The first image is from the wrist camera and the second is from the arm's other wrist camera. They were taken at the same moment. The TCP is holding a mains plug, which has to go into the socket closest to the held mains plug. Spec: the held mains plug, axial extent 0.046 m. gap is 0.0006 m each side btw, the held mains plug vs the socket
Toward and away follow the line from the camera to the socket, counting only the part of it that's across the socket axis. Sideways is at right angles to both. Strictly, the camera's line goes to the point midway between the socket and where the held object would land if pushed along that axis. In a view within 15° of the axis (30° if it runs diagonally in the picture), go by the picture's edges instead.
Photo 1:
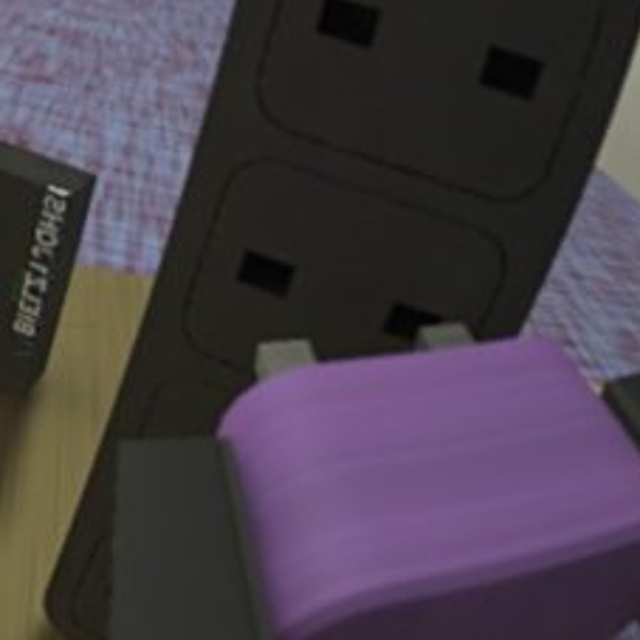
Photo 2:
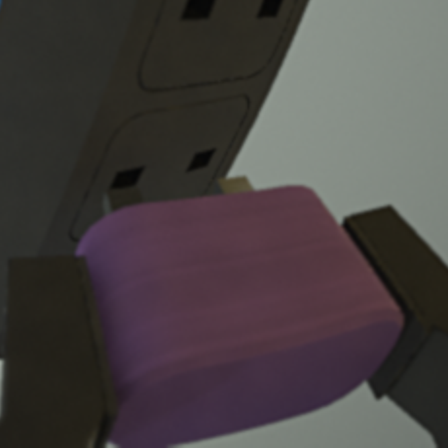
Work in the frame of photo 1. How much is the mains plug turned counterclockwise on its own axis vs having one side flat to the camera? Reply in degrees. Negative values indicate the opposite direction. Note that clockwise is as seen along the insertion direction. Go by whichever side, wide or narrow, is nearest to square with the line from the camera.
-29

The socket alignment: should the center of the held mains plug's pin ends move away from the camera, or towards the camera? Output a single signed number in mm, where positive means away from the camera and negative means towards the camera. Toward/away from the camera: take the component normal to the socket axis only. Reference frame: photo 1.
-2.3

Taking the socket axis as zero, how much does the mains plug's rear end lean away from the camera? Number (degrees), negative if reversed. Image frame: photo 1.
8

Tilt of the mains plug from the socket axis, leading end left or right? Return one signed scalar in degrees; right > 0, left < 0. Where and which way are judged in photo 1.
-24

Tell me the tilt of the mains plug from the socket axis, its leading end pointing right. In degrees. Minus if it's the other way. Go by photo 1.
-24

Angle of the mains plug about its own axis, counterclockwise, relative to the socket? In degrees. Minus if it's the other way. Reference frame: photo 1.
13

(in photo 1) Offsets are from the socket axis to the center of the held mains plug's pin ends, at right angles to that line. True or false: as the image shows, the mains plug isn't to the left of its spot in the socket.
True

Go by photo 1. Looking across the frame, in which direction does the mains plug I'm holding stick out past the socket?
To the right.
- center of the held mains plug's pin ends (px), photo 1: (361, 344)
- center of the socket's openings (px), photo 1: (339, 300)
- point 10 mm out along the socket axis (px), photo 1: (330, 334)
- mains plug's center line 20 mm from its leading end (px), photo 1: (410, 451)
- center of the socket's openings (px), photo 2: (166, 169)
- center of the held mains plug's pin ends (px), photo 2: (175, 190)
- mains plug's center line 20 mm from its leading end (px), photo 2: (209, 264)
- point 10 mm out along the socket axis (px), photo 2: (197, 200)
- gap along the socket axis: 7.1 mm
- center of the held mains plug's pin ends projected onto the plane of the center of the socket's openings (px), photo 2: (153, 167)
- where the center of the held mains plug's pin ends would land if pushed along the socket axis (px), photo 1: (365, 319)
